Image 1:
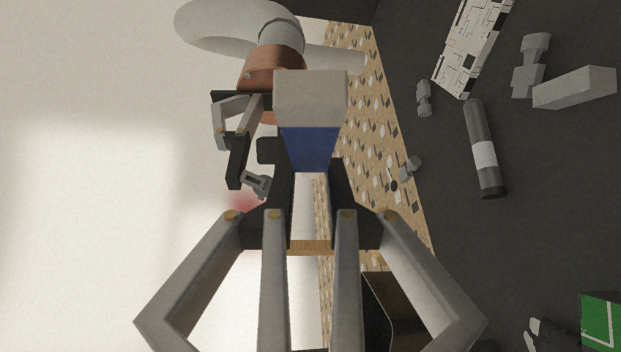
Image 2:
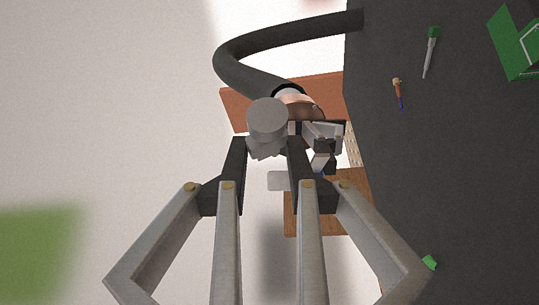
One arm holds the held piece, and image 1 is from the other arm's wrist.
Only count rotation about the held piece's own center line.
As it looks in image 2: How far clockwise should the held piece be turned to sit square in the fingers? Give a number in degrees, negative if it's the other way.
24
